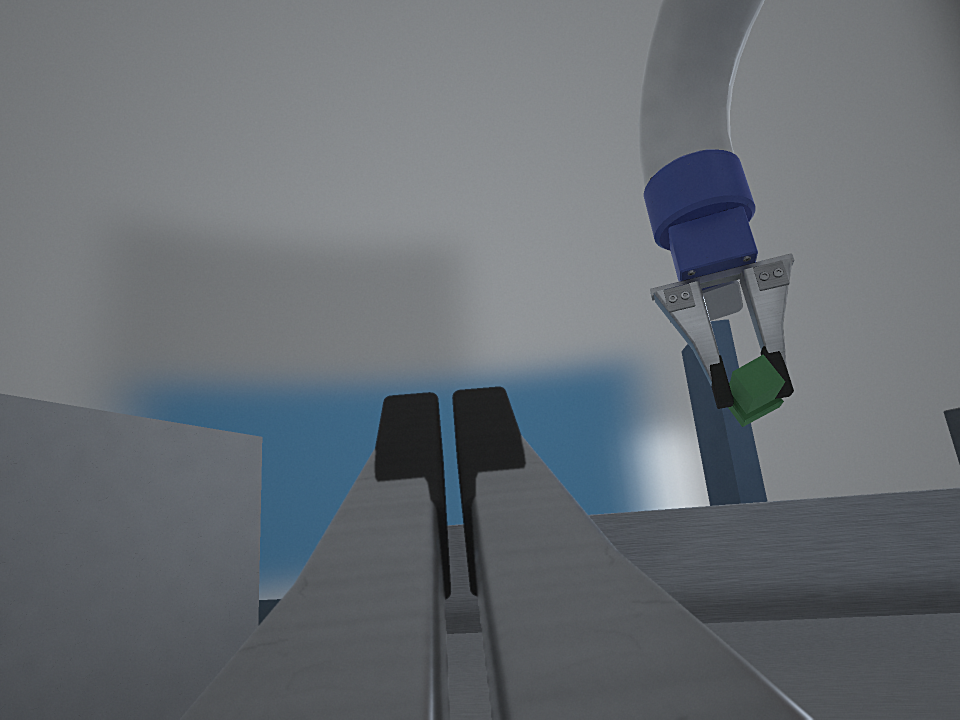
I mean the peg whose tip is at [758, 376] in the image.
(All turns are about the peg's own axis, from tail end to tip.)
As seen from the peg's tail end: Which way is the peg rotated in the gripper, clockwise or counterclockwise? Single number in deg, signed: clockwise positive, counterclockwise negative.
20
